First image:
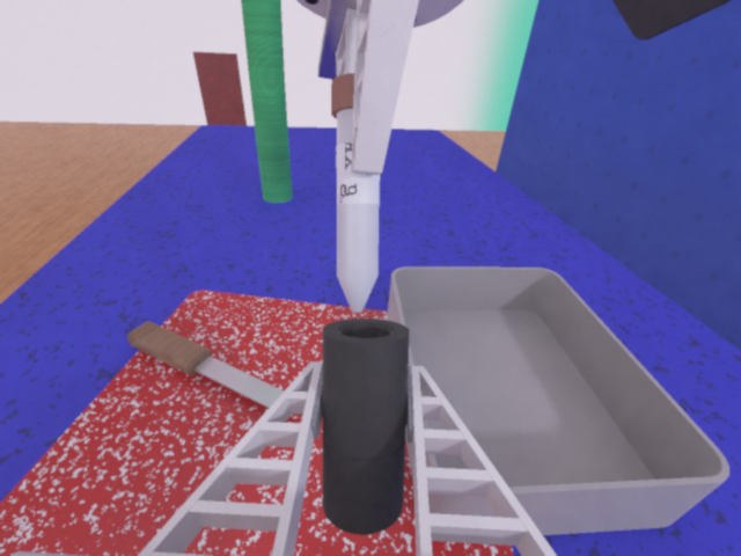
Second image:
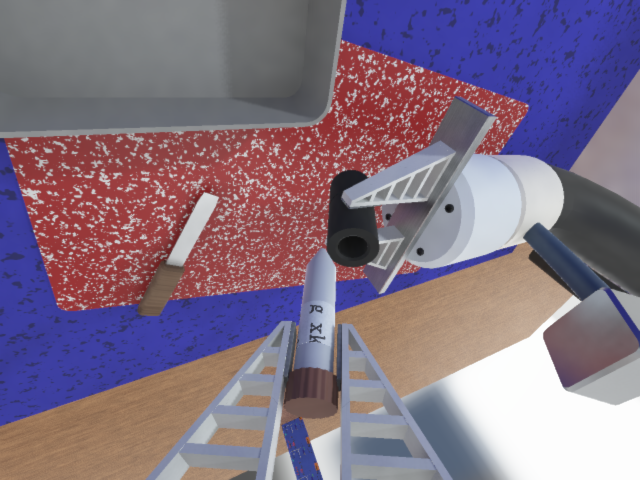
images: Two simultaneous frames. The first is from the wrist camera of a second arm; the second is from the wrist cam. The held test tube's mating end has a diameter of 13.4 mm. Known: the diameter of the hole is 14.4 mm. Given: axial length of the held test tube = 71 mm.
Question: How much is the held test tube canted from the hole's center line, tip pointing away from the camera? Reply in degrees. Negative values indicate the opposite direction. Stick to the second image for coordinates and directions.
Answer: 0

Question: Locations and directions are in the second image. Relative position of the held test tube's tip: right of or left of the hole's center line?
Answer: left

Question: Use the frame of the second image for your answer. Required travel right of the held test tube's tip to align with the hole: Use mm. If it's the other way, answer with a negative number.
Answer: 14.5
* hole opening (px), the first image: (366, 329)
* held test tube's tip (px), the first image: (357, 311)
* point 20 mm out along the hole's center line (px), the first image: (367, 261)
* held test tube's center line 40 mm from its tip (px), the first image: (358, 187)
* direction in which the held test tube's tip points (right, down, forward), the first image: [-0.01, 0.99, 0.14]
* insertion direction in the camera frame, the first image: [-0.02, 0.99, 0.14]
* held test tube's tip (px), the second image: (322, 250)
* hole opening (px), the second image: (352, 248)
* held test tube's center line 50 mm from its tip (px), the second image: (315, 346)
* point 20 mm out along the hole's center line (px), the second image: (353, 279)
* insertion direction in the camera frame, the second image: [0.06, -0.65, 0.76]
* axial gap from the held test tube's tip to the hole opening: 2.0 mm
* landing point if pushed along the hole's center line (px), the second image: (322, 247)
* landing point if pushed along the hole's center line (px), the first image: (357, 317)

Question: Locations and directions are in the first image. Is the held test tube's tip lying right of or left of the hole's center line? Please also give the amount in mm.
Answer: left, 2.9 mm
